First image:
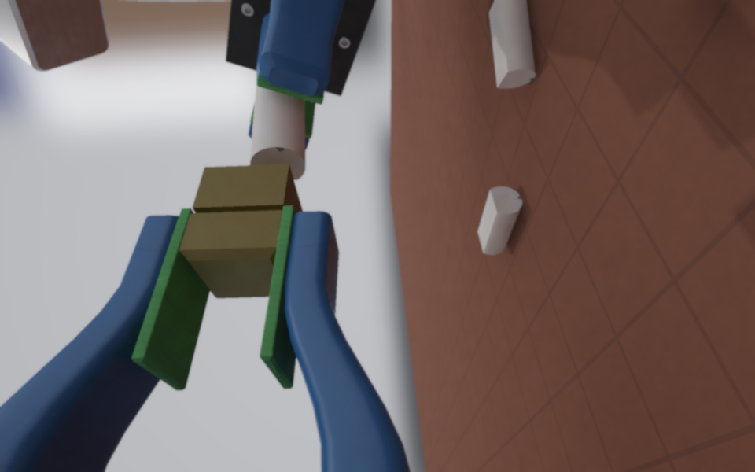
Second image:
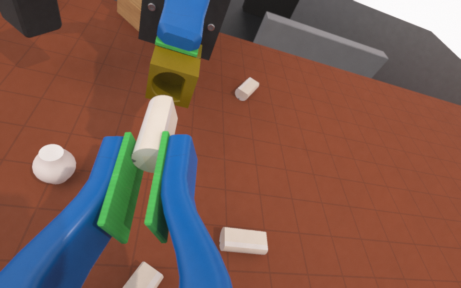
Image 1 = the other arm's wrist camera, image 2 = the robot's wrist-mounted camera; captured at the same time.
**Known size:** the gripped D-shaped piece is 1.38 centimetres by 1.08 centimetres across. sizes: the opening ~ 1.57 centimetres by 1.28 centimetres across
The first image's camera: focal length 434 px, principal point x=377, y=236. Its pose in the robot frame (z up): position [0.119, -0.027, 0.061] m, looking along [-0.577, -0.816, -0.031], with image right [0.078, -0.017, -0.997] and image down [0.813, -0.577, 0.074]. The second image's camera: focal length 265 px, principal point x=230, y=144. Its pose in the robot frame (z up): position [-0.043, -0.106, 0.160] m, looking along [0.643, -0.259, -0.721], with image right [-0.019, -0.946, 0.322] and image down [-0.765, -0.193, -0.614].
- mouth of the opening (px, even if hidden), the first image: x=258, y=193
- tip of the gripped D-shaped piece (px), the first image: x=278, y=166
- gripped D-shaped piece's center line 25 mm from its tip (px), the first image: x=280, y=101
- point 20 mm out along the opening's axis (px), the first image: x=269, y=137
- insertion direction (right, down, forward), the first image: [0.01, 0.82, -0.58]
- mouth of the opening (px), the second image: x=170, y=87
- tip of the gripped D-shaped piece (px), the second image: x=165, y=108
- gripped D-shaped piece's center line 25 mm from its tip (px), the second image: x=153, y=155
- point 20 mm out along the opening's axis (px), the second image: x=163, y=123
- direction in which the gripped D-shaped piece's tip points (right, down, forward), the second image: [0.00, -0.74, 0.67]
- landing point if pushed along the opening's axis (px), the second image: x=168, y=94
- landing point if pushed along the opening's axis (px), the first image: x=273, y=192
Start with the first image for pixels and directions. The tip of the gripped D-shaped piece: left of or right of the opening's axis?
right
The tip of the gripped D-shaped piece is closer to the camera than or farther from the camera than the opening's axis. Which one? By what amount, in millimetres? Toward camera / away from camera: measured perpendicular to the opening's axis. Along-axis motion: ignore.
closer, 1.6 mm
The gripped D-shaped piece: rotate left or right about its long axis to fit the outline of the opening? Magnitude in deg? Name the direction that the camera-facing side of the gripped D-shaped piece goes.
left, 23 degrees
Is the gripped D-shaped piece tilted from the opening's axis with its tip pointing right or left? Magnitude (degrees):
right, 6 degrees
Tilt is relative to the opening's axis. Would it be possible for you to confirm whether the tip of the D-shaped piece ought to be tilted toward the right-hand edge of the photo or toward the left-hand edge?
It ought to be tilted toward the left-hand edge.
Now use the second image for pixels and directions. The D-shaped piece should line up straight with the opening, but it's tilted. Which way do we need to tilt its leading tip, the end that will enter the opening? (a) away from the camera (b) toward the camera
b
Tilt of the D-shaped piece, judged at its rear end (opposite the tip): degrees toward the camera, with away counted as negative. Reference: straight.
5°
